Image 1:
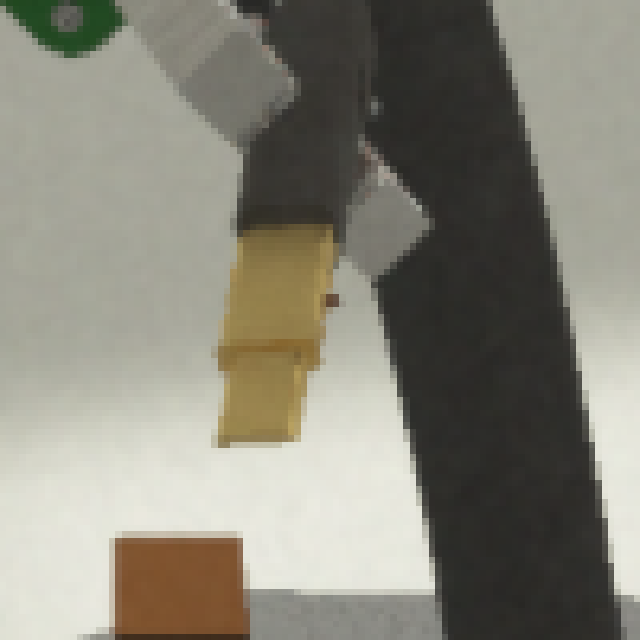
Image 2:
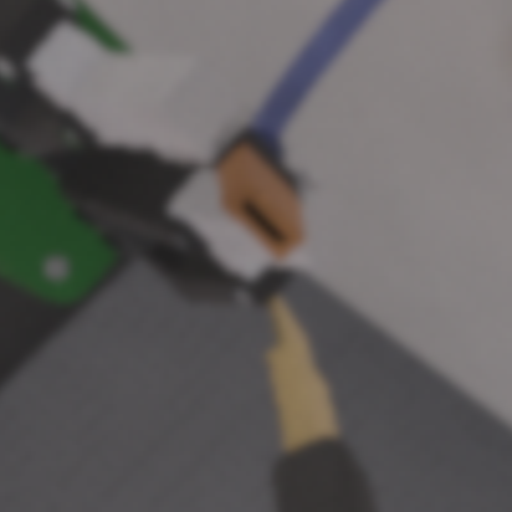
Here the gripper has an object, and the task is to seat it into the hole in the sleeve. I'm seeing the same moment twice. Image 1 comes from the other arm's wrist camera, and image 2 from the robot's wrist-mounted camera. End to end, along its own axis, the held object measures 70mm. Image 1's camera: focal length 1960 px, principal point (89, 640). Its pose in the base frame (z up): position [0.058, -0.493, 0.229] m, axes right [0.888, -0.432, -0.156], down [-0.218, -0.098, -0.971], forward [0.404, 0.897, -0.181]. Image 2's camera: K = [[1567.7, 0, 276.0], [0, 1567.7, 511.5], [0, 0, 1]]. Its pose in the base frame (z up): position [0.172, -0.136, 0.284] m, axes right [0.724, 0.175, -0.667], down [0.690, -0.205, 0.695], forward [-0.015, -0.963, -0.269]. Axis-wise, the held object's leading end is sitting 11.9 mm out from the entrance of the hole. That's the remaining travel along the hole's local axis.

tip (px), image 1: (254, 439)
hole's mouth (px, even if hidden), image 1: (177, 552)
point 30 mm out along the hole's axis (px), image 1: (168, 352)
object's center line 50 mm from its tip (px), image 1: (304, 136)
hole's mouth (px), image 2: (263, 222)
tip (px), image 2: (285, 318)
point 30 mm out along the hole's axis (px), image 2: (273, 327)
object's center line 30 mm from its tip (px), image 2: (318, 470)
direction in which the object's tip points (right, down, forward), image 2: [-0.12, -0.68, 0.72]
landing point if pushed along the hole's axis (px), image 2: (281, 278)
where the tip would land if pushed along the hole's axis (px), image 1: (262, 523)
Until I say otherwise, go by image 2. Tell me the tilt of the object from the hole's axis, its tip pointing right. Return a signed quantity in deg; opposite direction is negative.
-3.6
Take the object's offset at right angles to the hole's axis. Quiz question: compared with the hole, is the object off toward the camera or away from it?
Away from it
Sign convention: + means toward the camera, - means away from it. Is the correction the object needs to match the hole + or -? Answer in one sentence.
The correction is +.
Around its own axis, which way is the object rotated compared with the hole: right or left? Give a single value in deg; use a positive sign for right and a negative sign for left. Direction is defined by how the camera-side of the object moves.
13.6
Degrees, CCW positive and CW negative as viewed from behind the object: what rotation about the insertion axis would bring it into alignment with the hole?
13.6°
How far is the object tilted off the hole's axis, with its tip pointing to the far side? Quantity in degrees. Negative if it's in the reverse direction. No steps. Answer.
-9.3
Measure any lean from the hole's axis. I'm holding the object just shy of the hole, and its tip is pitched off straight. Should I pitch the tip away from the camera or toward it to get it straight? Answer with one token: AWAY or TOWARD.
AWAY
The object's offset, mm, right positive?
1.6 mm
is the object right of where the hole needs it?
yes
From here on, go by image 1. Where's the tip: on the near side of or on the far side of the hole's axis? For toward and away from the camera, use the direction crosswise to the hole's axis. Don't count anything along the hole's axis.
near side
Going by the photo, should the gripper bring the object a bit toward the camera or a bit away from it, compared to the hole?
A bit away from the camera, 3.0 mm.
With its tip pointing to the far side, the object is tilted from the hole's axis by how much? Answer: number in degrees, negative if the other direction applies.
1.8
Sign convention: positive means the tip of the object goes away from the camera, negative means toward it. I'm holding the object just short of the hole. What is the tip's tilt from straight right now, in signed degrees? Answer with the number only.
1.8
